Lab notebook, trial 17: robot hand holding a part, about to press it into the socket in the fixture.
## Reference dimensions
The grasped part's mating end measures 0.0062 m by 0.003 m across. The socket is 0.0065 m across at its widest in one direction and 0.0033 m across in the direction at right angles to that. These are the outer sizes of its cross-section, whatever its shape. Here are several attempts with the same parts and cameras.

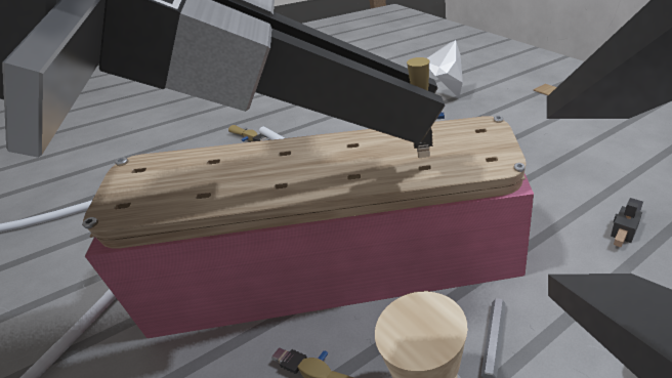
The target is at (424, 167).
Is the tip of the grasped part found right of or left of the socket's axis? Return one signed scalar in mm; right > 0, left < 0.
0
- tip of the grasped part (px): (423, 155)

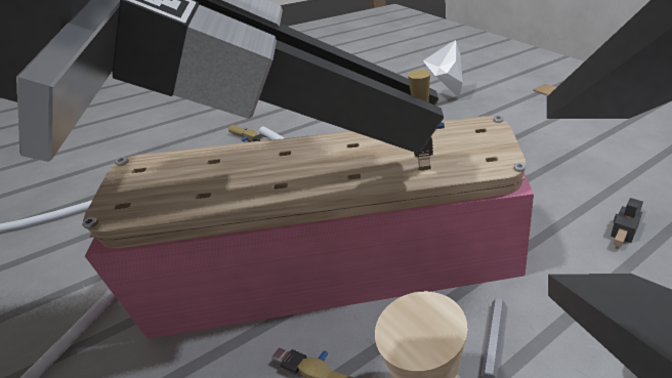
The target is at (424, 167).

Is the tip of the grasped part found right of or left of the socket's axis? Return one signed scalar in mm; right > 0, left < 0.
0
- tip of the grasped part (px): (424, 164)

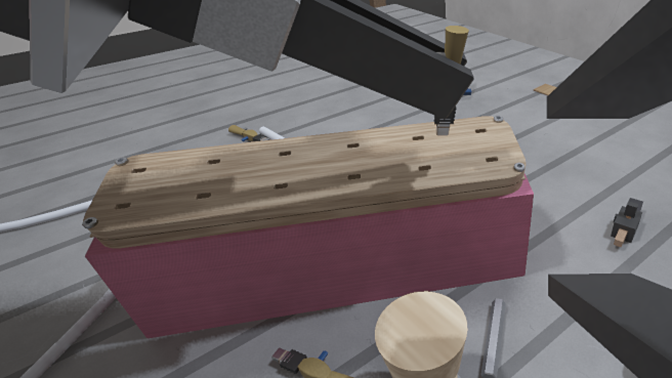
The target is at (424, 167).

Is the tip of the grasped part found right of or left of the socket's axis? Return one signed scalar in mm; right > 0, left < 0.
9
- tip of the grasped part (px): (442, 133)

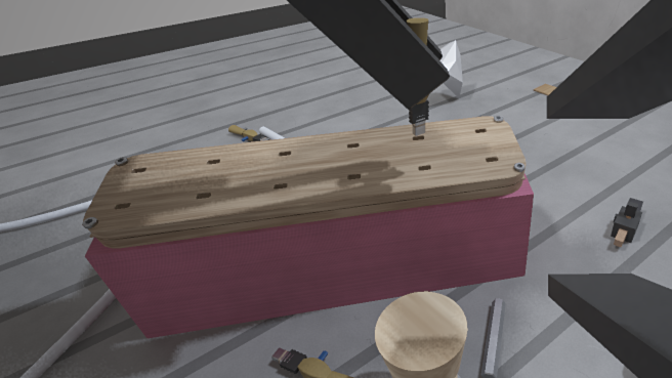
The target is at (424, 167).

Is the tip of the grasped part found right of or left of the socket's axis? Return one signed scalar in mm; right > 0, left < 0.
-2
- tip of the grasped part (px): (419, 133)

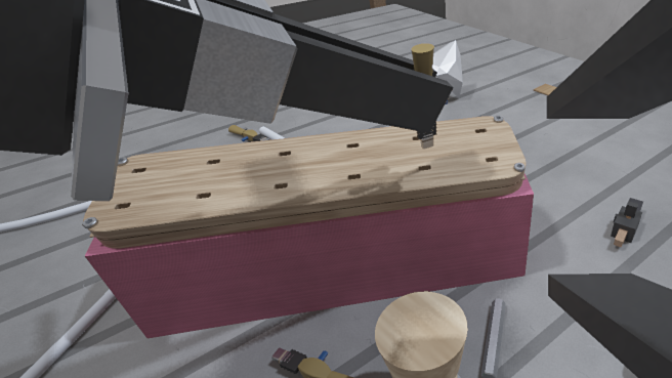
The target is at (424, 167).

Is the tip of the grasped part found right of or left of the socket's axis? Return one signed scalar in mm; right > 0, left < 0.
2
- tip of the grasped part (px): (427, 146)

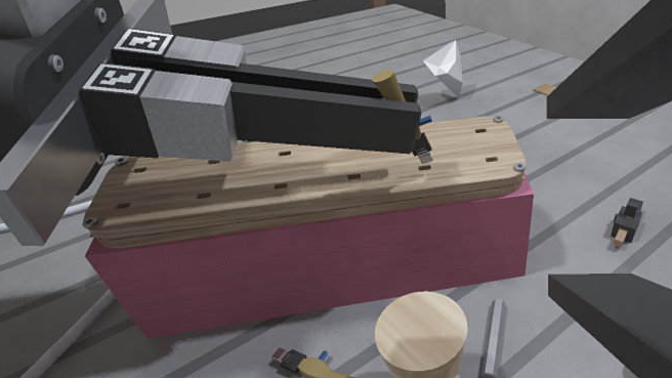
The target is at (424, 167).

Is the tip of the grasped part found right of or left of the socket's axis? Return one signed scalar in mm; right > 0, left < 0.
2
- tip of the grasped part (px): (427, 160)

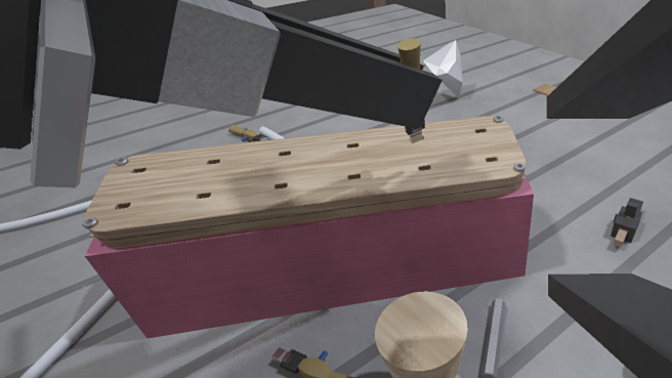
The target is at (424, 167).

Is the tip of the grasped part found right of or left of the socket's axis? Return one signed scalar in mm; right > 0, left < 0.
-3
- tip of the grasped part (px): (416, 139)

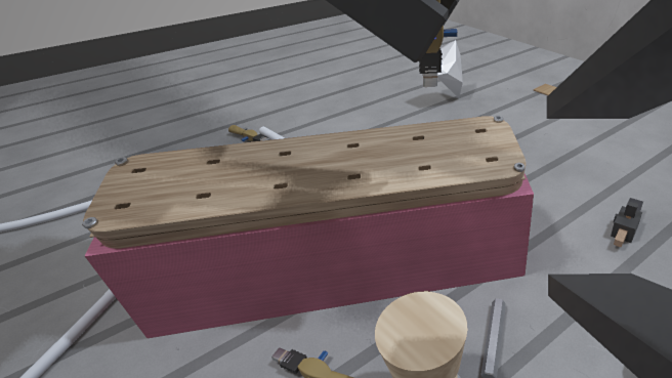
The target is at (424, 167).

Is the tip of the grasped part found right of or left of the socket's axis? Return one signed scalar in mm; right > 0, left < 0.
5
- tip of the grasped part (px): (430, 85)
